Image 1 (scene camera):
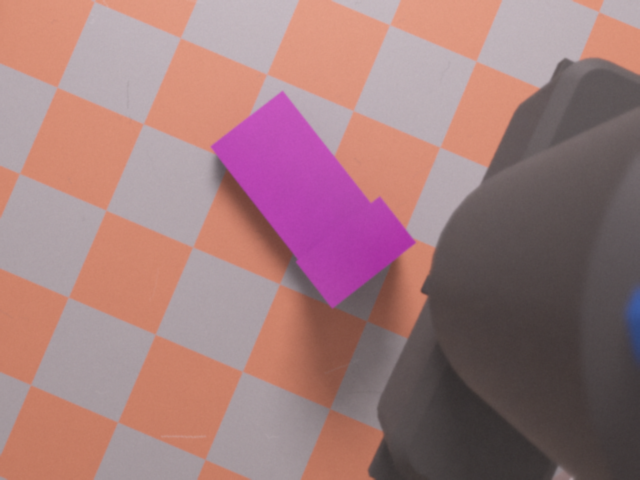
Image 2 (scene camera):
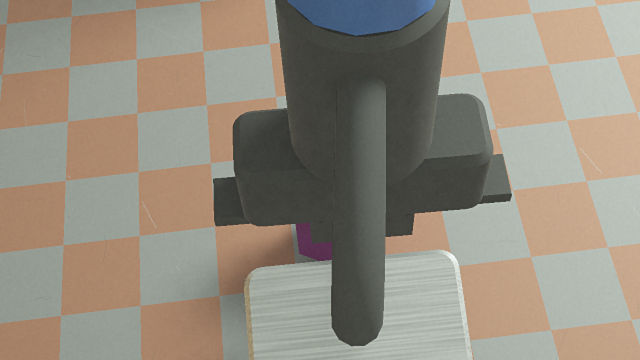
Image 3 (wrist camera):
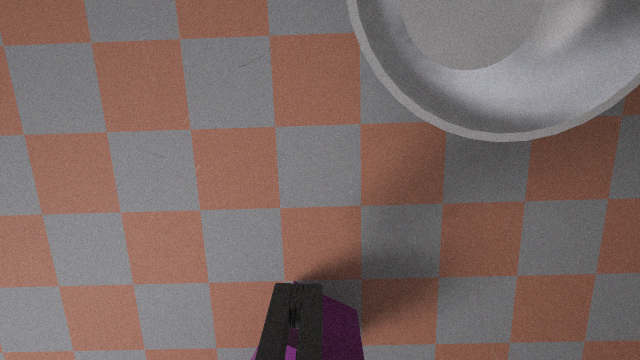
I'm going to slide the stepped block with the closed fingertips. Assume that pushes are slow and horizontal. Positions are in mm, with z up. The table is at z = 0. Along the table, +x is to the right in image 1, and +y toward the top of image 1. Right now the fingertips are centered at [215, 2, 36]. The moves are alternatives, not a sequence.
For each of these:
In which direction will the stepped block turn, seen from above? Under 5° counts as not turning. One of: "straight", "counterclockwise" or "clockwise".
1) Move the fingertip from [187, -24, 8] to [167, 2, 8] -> clockwise
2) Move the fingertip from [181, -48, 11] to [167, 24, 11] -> clockwise
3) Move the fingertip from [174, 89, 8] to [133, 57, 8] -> counterclockwise
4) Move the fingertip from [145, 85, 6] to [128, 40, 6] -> counterclockwise
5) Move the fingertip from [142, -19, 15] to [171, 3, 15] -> counterclockwise
